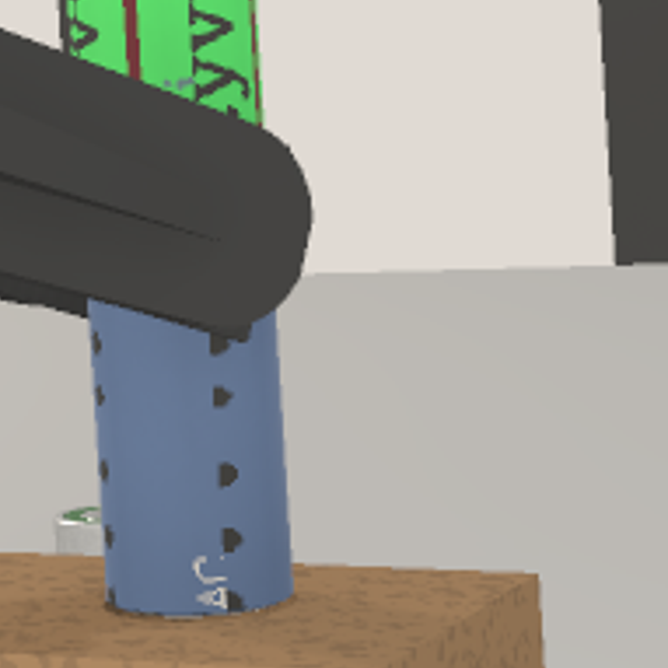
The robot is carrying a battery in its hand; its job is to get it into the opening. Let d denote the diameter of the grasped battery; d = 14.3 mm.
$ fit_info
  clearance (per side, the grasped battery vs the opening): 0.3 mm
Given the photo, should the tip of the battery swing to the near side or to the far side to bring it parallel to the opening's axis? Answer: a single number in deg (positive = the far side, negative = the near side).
0
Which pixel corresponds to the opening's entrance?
(200, 601)
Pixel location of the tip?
(200, 599)
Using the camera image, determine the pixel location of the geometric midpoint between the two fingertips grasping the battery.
(202, 239)
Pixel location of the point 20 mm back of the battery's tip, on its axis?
(183, 340)
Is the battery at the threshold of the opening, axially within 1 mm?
Yes
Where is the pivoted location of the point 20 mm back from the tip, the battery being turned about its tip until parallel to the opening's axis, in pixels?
(183, 340)
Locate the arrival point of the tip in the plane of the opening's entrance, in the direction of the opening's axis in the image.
(200, 601)
